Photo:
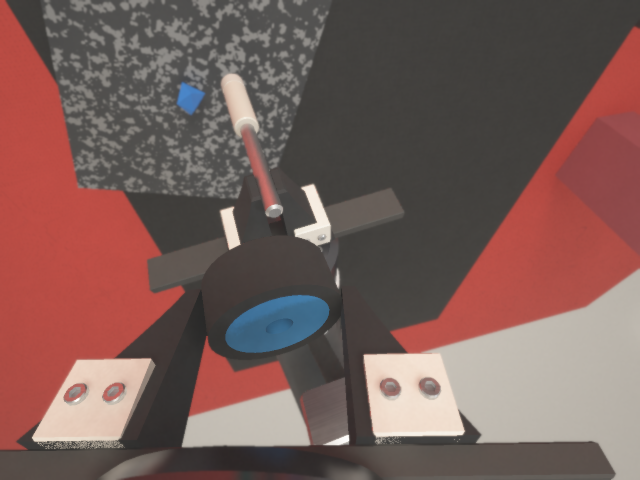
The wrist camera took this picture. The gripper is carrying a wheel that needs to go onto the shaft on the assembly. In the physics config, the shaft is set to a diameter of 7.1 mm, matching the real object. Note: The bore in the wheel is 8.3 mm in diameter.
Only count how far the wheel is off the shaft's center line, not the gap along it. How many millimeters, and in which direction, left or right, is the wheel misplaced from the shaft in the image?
10 mm, left

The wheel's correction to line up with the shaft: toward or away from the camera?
Away

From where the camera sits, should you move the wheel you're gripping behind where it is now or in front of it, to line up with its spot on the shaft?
Behind

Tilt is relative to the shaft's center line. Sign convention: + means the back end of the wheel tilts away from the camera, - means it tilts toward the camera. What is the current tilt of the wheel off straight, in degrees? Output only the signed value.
-3
